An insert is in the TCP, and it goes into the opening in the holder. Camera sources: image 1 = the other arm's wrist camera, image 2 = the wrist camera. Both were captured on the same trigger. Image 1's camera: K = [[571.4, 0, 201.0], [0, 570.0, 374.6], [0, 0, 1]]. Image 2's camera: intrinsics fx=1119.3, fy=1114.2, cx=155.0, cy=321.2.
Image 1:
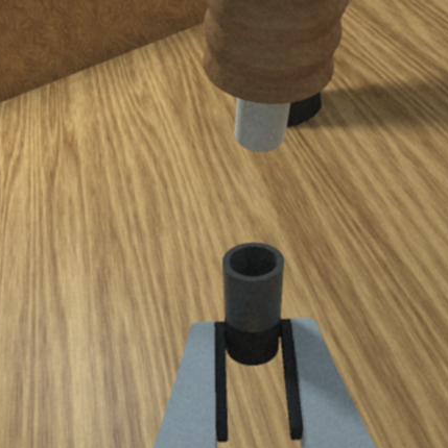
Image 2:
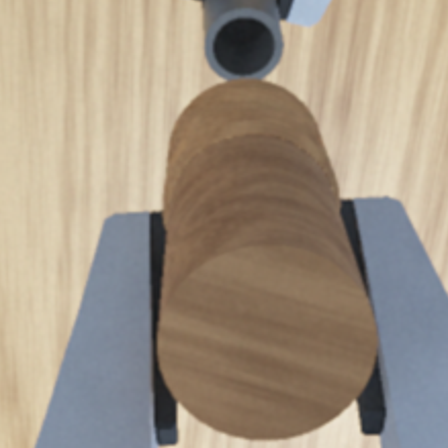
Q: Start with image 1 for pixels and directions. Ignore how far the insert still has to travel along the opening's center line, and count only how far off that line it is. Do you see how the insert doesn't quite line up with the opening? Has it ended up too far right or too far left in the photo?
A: It's ended up too far right.
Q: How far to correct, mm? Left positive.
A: 1 mm
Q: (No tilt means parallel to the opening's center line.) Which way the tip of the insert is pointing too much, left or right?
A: It points too much to the left.
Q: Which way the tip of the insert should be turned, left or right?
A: It should be turned to the right.
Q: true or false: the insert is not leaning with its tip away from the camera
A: false
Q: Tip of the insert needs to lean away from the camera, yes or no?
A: No
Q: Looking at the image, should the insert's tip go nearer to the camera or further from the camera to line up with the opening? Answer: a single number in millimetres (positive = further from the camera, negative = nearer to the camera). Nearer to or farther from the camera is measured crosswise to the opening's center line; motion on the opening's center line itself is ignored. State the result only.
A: -2
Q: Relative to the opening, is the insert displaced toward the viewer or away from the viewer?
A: Away from the viewer
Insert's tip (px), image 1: (259, 136)
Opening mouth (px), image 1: (253, 261)
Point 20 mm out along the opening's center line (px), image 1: (254, 161)
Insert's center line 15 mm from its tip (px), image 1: (270, 41)
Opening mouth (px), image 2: (243, 46)
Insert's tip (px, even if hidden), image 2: (242, 129)
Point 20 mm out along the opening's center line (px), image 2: (251, 107)
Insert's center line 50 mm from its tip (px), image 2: (258, 273)
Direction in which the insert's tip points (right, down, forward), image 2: [0.04, -0.42, 0.91]
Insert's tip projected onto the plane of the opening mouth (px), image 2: (234, 56)
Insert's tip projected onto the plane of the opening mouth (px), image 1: (257, 254)
